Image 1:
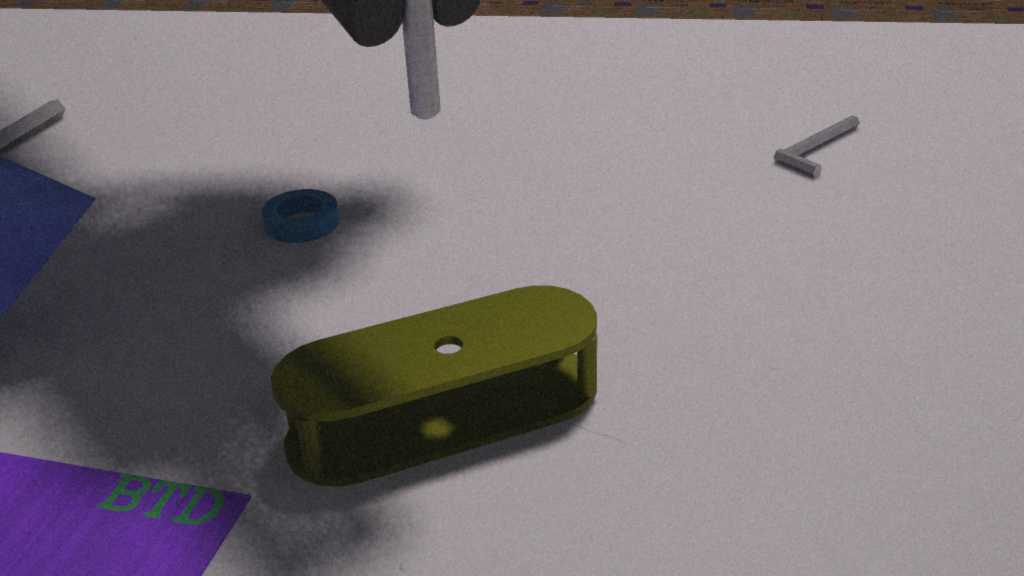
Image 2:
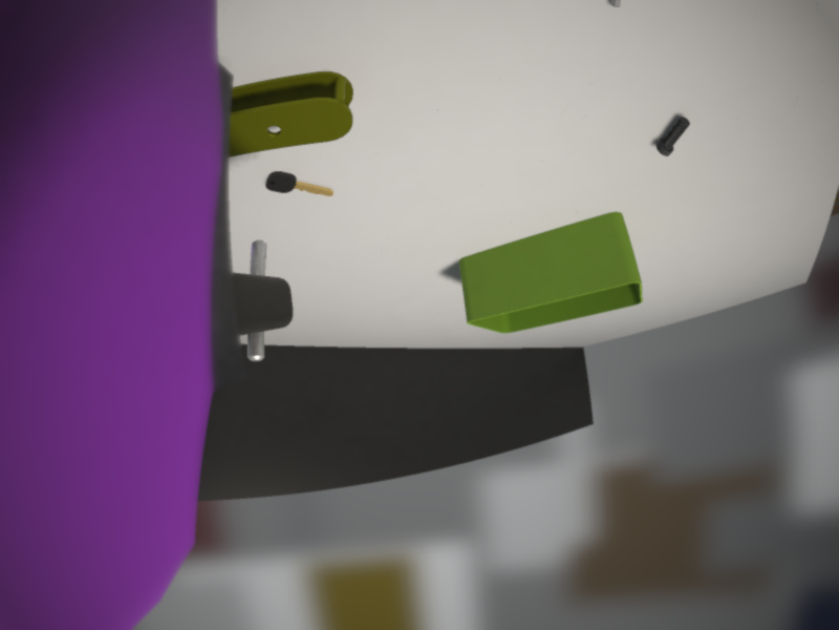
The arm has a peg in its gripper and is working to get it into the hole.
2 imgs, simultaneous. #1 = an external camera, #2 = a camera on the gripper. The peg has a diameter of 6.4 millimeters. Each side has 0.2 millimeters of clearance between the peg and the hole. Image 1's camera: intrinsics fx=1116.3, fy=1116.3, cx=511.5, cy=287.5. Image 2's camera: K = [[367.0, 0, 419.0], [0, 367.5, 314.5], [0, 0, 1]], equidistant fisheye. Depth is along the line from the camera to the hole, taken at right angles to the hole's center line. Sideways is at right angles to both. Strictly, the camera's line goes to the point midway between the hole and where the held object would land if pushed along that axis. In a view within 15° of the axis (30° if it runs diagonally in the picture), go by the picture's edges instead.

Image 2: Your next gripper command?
Move the peg 0.6 mm right. Then push it straight in.
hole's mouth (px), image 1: [448, 344]
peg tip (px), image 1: [426, 115]
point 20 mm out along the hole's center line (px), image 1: [442, 275]
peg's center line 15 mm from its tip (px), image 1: [420, 47]
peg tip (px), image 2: [259, 242]
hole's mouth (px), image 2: [273, 131]
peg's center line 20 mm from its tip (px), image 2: [256, 289]
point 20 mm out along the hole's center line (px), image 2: [269, 162]
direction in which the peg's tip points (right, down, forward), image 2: [-0.09, -0.97, 0.24]
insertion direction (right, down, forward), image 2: [-0.09, -0.97, 0.24]
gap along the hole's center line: 60.5 mm
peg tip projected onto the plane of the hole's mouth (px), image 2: [272, 130]
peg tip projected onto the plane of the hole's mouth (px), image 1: [446, 344]

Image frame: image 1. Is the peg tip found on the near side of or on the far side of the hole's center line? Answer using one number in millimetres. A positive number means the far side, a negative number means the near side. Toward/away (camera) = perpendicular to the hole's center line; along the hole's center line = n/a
0.1

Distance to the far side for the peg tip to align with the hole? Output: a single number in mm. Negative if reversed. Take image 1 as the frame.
-0.1
